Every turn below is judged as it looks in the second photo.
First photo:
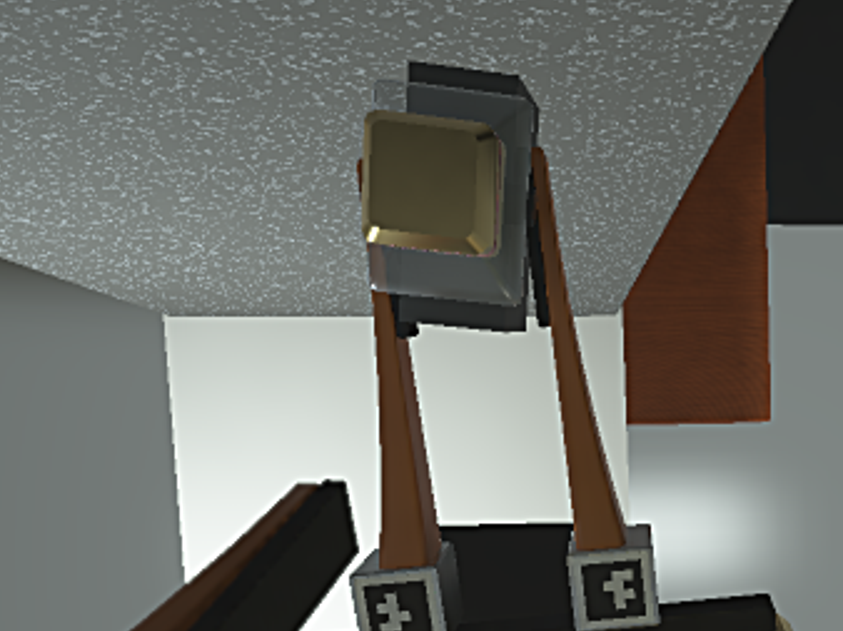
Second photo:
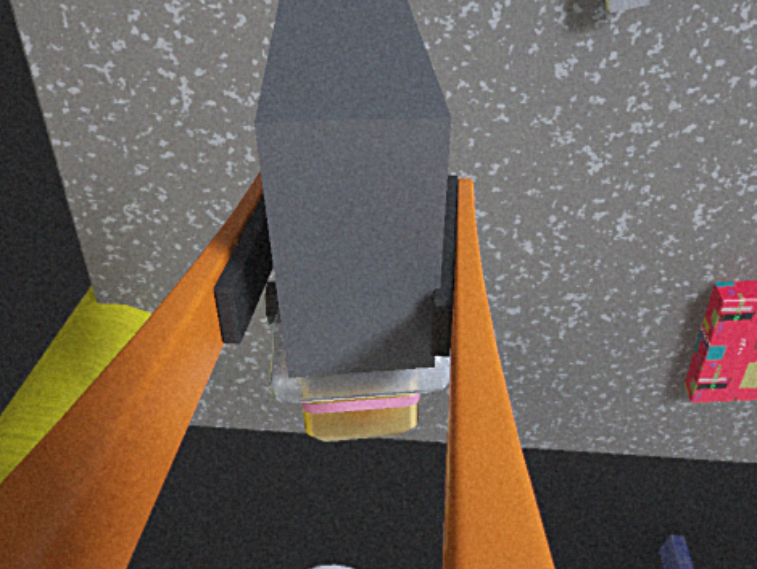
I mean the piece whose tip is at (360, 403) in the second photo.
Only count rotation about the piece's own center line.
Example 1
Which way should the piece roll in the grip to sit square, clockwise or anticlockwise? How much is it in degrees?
11 degrees clockwise
